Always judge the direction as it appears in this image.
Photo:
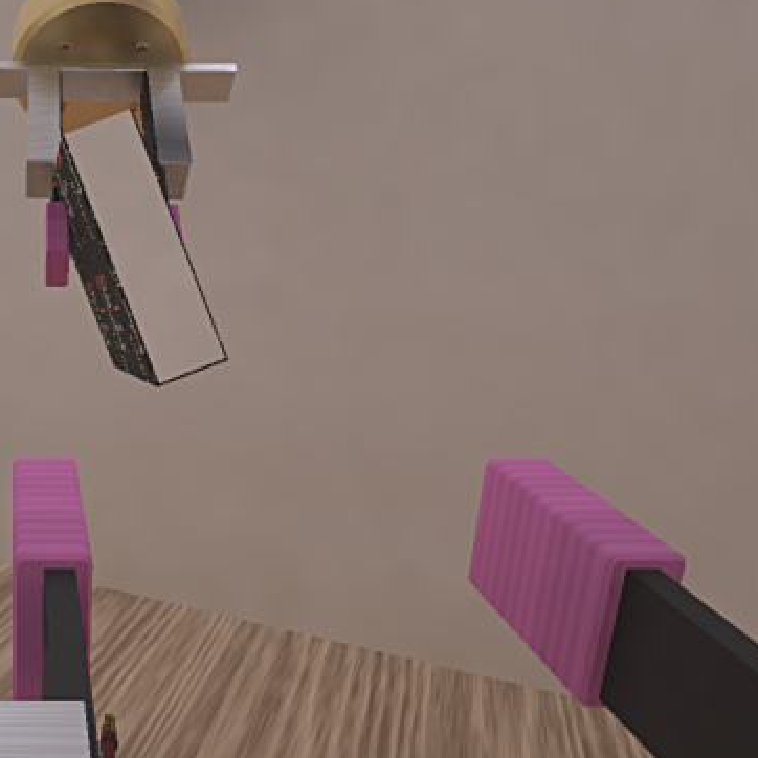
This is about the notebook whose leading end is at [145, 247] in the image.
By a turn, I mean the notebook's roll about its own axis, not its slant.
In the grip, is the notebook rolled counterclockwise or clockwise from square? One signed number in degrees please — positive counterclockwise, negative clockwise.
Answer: 22.0
